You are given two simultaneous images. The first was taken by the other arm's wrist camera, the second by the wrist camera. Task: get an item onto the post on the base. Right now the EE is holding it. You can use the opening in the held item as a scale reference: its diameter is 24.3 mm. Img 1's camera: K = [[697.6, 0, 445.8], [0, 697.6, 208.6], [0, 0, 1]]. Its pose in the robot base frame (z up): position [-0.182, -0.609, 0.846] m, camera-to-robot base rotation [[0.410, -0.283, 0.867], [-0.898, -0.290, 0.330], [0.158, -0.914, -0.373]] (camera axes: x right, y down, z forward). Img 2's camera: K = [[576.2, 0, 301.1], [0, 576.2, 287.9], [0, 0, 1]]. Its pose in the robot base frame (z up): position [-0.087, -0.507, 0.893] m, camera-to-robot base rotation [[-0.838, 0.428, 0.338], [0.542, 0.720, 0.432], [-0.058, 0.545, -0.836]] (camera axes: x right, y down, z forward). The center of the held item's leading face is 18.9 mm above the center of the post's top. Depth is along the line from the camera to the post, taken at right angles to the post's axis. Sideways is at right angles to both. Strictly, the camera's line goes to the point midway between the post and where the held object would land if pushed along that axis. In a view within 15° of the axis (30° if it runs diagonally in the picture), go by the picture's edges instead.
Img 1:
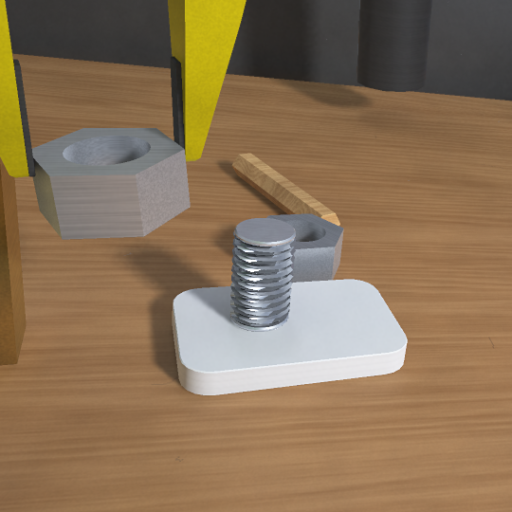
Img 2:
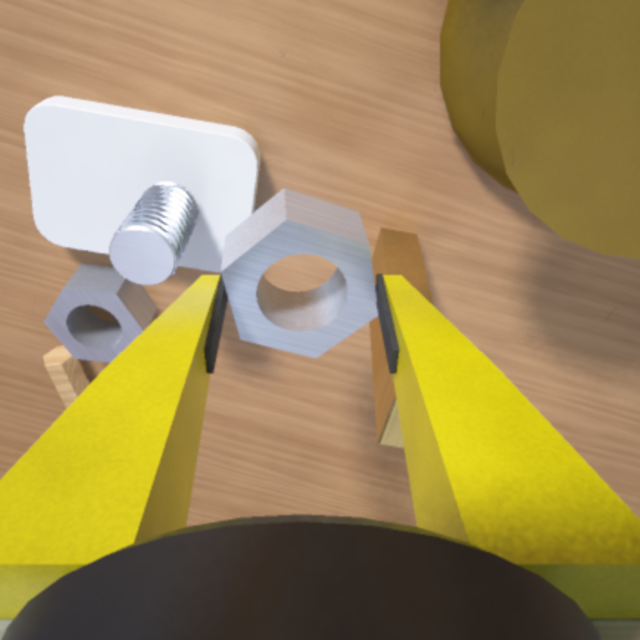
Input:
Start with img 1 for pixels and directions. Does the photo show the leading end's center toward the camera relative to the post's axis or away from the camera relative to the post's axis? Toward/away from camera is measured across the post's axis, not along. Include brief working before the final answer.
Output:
Img 1: leading end at [116, 209], post at [265, 229]
Img 2: leading end at [298, 256], post at [142, 257]
Let g be the gap along the axis, d the offset away from img 1's camera, and s the offset to the right in img 1
s ≈ -49.0 mm
In img 1 it looks 3.7 mm out along the axis: 0.9 g + 0.42 d + 0.04 s = 3.7
In img 2 it looks -22.3 mm out along the axis: 0.58 g + 0.78 d + 0.25 s = -22.3
Solving: g = 18.8 mm, d = -26.9 mm
Answer: toward
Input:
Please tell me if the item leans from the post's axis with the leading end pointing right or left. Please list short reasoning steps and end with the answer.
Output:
Leading end at [116, 209]
20 mm back along its center line: [107, 151]
If it were straight, that would be at [115, 150]
The difference has a component of 7.5 px left
At about 3.6 px/mm, that's 7.5 / 3.6 = 2.1 mm
Its back end leans asin(2.1 / 20) = 6° that way, so its leading end points right
Answer: right
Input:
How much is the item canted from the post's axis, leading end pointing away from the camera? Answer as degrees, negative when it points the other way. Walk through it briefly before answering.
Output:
Leading end at [116, 209]
20 mm back along its center line: [107, 151]
If it were straight, that would be at [115, 150]
The difference has a component of 1.0 px toward the camera
At about 1.15 px/mm, that's 1.0 / 1.15 = 0.9 mm
Its back end leans asin(0.9 / 20) = 3° that way, so its leading end points away from the camera
Answer: 3
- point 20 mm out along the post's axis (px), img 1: [268, 181]
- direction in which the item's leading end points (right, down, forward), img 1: [-0.07, 0.89, 0.44]
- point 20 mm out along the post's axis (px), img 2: [123, 290]
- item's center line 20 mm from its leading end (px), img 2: [302, 293]
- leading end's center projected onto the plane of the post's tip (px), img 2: [302, 227]
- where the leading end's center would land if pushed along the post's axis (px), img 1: [117, 262]
